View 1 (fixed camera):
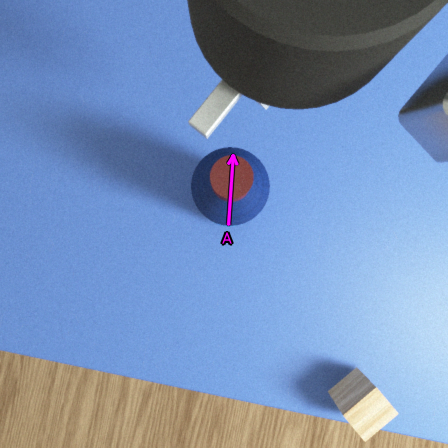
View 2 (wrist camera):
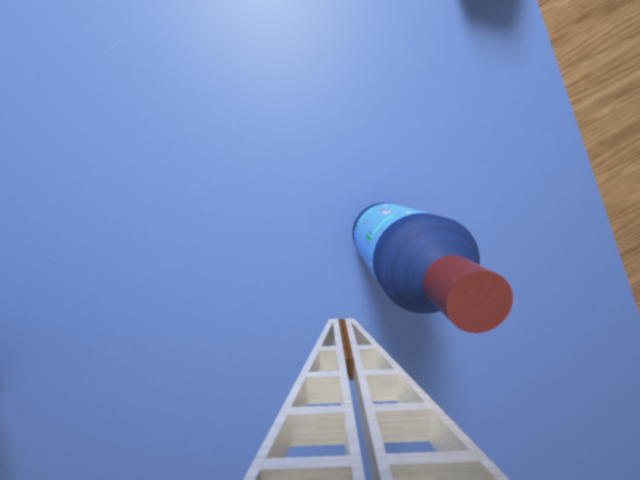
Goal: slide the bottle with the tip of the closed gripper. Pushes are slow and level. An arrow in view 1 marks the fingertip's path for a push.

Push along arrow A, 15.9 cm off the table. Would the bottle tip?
Yes
